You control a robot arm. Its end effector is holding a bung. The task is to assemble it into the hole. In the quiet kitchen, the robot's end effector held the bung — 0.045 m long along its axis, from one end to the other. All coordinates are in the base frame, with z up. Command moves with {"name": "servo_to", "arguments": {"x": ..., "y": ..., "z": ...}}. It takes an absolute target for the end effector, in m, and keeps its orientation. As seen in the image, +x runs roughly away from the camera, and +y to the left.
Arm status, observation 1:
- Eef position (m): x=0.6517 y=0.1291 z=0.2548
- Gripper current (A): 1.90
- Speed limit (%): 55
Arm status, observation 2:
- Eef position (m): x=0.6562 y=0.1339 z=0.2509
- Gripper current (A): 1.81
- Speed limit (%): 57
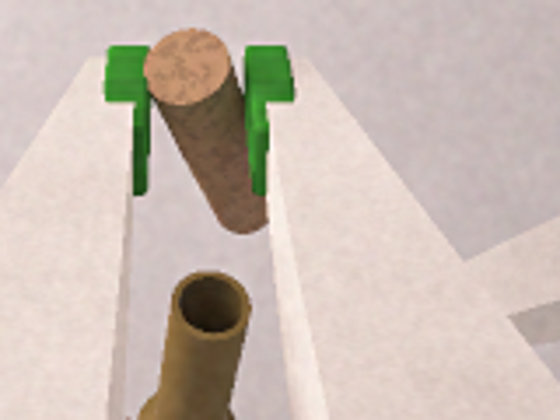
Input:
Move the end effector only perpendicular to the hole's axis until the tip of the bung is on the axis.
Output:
{"name": "servo_to", "arguments": {"x": 0.6600, "y": 0.1360, "z": 0.2509}}

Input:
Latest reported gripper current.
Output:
1.81 A

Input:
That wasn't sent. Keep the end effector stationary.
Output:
{"name": "servo_to", "arguments": {"x": 0.6562, "y": 0.1339, "z": 0.2509}}
